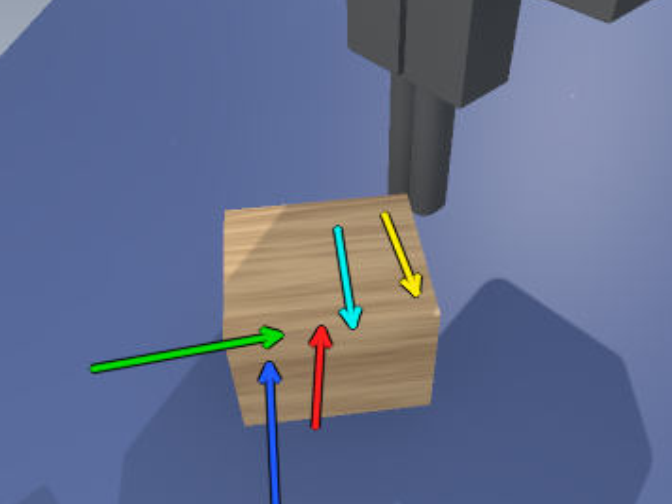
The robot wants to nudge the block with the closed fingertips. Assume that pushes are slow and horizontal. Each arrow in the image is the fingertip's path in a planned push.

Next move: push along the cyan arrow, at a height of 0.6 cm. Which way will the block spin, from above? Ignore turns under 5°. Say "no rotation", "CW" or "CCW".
CW
